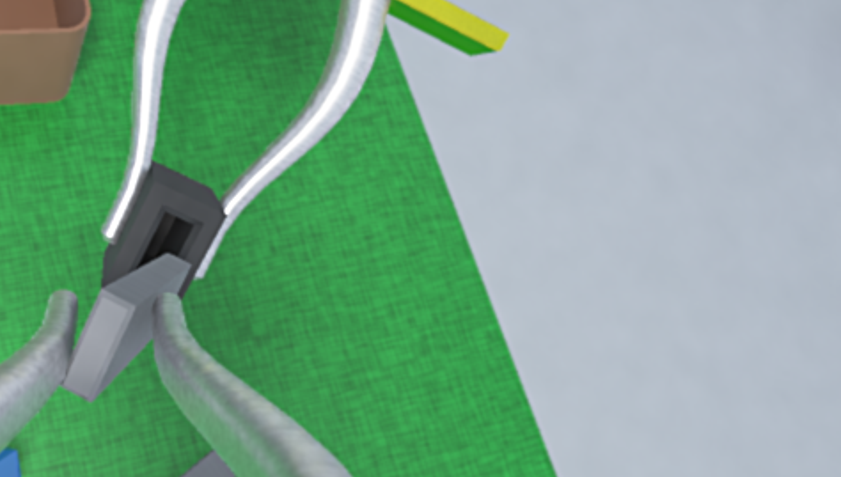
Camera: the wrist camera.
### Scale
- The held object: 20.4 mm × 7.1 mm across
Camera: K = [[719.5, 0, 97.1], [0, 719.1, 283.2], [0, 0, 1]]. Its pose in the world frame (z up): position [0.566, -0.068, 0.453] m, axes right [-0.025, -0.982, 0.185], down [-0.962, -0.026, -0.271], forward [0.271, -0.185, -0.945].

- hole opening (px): (162,253)
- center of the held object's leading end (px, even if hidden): (164,291)
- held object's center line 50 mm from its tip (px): (120,327)
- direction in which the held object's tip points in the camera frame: [0.27, -0.14, 0.95]
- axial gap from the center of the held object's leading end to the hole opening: 2.03 cm
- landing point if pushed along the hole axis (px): (160,268)
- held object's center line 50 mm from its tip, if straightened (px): (177,372)
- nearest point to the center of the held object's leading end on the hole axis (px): (166,275)

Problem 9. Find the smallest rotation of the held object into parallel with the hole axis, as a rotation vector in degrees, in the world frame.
[11, -9, 10]

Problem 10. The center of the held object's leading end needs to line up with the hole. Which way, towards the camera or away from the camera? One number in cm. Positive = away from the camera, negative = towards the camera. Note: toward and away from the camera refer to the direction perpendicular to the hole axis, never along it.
-0.46

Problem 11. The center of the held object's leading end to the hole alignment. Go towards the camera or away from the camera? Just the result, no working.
towards

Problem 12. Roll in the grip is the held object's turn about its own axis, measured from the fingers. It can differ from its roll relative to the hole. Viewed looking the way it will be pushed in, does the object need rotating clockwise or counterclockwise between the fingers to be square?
counterclockwise

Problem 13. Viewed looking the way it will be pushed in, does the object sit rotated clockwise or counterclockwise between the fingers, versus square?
clockwise

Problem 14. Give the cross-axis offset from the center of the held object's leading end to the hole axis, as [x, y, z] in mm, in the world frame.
[3.9, -0.1, 2.8]

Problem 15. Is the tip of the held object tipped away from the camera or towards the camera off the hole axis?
away

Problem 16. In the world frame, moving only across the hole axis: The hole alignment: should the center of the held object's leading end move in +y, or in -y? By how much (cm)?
-y, 0.01 cm
